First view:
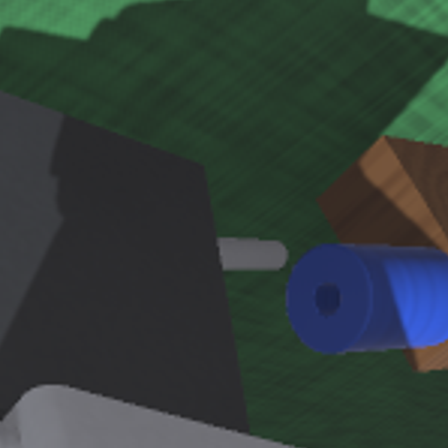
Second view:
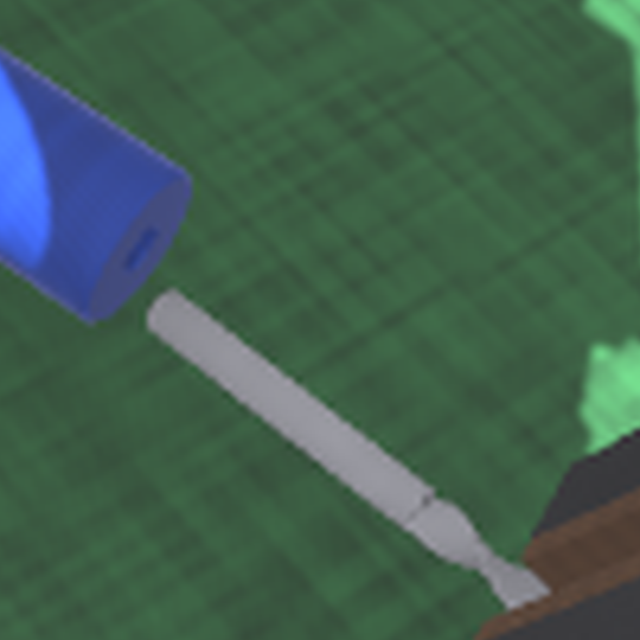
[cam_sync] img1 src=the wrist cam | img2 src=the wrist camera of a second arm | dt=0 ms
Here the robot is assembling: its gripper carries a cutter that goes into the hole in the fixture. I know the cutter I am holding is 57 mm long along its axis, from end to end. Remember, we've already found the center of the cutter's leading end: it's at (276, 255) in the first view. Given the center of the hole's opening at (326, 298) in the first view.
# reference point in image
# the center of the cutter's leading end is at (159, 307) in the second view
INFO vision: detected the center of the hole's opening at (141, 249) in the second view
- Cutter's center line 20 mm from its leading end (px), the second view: (363, 466)
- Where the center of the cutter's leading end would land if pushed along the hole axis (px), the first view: (283, 255)
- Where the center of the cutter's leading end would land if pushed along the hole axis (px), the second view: (143, 296)
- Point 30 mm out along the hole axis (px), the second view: (492, 486)
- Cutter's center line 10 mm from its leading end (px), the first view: (232, 253)
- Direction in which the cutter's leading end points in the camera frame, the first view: [0.64, 0.07, 0.76]
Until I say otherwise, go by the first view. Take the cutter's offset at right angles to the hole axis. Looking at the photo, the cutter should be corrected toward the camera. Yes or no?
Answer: Yes
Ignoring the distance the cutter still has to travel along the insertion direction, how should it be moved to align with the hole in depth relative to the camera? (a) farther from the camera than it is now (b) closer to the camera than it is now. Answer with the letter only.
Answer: b
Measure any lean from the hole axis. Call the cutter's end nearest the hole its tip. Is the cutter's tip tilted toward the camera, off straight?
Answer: No.
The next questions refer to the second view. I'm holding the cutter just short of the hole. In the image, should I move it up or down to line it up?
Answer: up
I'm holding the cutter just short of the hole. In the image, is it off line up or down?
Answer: down
